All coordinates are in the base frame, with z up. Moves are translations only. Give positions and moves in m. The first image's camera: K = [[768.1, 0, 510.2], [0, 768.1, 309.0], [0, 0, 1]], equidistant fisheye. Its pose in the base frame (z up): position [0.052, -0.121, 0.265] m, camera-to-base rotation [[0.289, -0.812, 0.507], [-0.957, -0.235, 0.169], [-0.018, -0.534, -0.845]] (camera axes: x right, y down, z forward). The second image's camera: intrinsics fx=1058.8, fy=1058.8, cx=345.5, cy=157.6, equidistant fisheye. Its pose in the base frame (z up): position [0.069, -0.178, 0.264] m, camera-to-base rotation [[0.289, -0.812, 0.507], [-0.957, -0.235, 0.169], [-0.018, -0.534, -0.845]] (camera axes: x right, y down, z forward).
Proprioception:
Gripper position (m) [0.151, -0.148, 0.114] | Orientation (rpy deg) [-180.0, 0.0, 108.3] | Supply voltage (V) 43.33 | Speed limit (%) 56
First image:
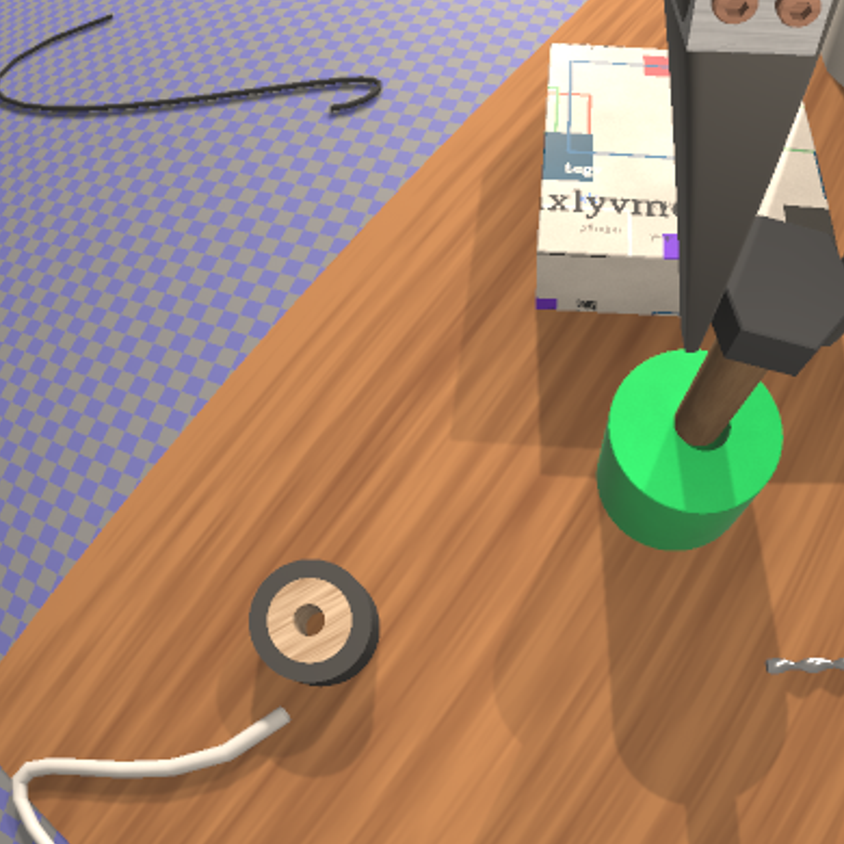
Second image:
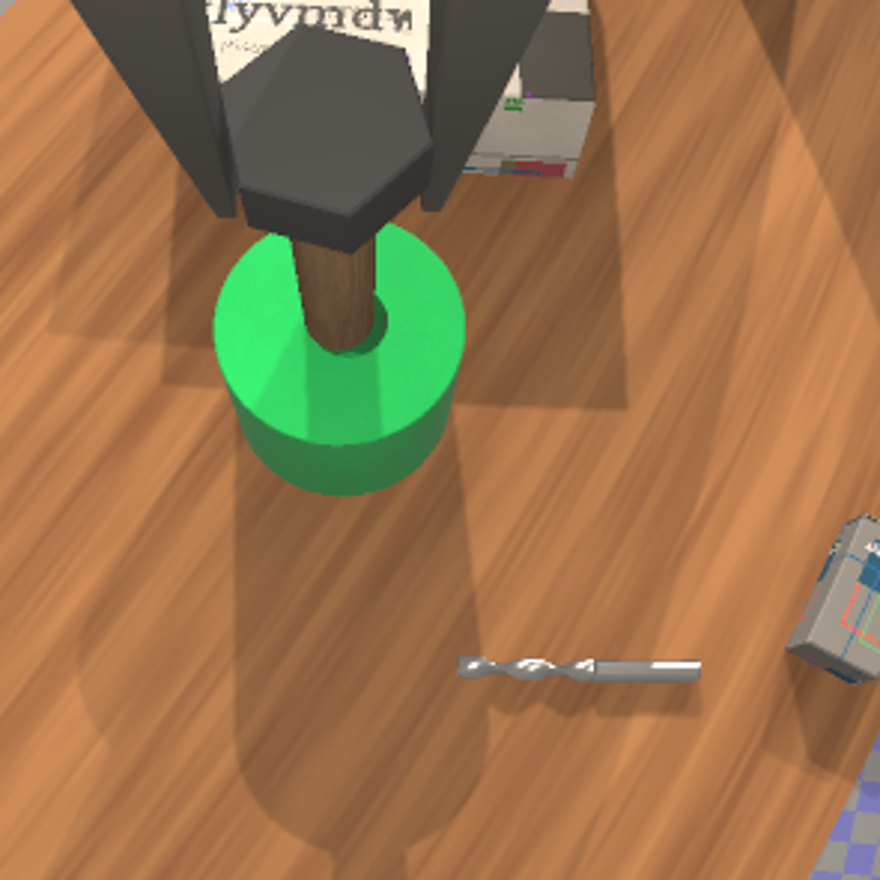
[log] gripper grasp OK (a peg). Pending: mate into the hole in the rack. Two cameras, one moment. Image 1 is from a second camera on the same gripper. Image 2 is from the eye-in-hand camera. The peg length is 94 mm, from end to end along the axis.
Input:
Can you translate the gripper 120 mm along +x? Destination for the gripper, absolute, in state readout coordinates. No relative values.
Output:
[0.271, -0.148, 0.114]
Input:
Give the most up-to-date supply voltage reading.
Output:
43.33 V
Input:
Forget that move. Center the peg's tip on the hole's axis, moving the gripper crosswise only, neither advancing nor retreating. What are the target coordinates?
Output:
[0.151, -0.150, 0.114]
